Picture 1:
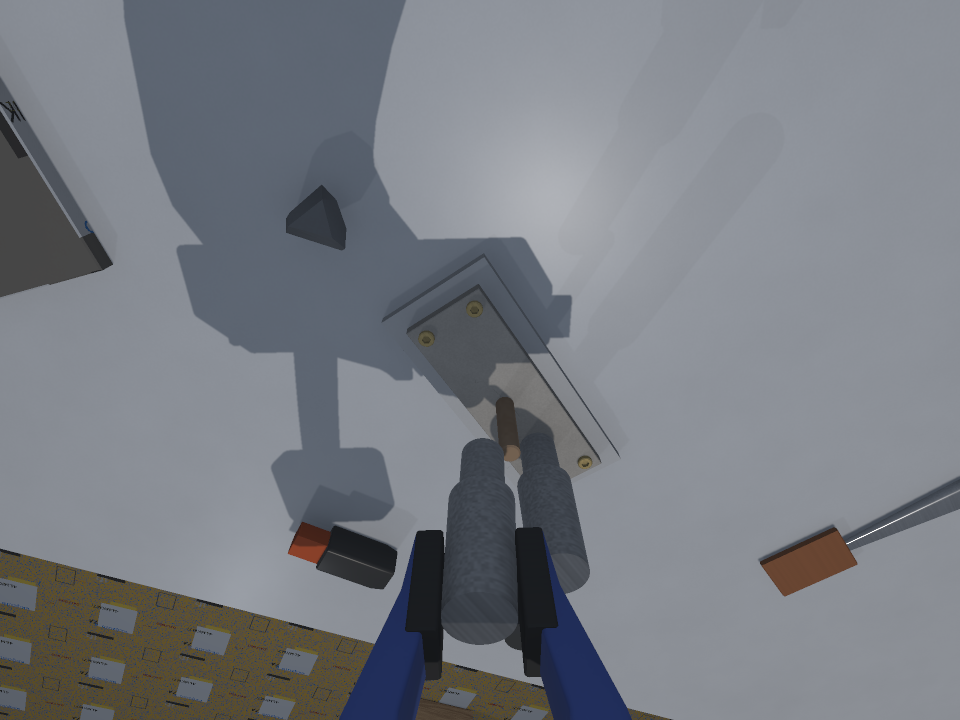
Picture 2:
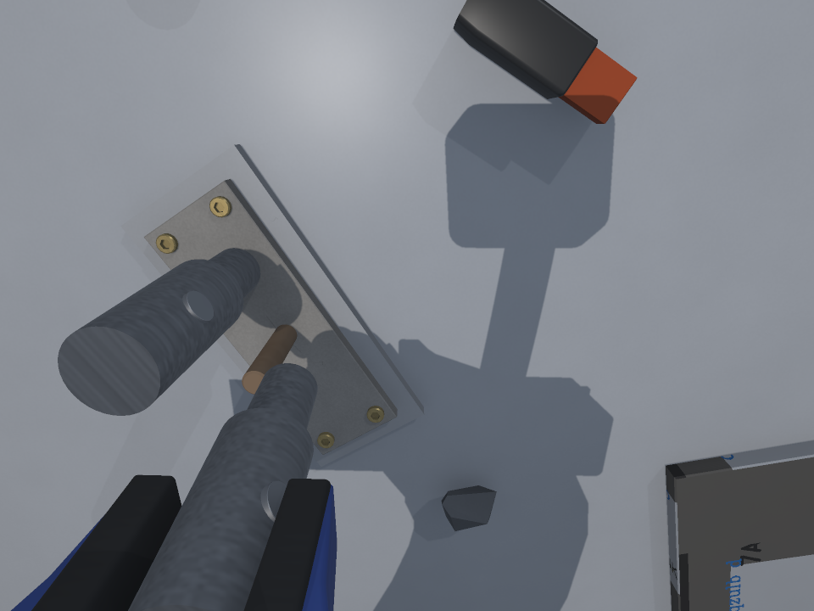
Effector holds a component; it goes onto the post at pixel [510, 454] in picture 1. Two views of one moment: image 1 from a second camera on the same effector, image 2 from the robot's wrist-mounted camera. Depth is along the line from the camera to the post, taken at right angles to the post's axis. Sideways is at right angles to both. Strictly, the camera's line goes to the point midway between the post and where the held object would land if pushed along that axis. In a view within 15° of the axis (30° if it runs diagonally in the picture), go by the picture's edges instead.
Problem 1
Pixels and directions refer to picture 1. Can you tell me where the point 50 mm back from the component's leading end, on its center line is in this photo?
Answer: x=480, y=567
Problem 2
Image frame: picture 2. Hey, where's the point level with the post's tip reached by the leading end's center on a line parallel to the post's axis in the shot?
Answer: x=290, y=385
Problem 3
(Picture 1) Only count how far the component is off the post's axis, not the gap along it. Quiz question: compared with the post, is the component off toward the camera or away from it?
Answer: Toward it
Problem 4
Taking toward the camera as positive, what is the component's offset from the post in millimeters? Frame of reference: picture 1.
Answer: 0.9 mm
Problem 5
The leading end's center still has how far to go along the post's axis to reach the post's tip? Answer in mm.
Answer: 0.5 mm
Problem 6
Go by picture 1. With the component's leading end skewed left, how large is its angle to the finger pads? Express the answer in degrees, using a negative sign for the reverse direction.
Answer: -2
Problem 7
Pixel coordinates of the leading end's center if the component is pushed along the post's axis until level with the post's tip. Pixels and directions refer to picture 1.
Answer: x=482, y=454
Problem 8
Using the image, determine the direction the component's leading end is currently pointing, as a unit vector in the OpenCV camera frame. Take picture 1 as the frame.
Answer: [0.02, -0.45, 0.89]
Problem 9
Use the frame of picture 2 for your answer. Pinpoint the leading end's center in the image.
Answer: x=290, y=386
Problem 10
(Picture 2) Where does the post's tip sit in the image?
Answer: x=254, y=384
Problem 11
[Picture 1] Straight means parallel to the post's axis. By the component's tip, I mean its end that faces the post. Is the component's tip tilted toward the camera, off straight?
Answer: No.
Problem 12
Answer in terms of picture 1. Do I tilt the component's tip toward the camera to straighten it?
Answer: Yes.
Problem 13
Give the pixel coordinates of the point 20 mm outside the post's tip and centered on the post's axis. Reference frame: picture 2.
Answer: x=226, y=429
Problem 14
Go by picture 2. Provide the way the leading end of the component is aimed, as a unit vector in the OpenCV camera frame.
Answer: [-0.02, -0.39, 0.92]
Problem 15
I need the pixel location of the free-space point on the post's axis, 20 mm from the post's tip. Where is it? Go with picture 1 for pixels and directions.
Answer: x=514, y=493
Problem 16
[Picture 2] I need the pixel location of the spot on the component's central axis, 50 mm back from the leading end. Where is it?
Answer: x=226, y=549
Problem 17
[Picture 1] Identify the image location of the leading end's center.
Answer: x=482, y=455
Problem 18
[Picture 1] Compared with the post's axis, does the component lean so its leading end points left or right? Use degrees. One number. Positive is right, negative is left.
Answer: 2
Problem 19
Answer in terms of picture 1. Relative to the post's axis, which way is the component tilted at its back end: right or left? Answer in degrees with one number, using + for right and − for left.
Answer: -2
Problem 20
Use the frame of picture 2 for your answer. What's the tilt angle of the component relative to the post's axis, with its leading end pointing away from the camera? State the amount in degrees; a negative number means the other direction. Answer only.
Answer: -1
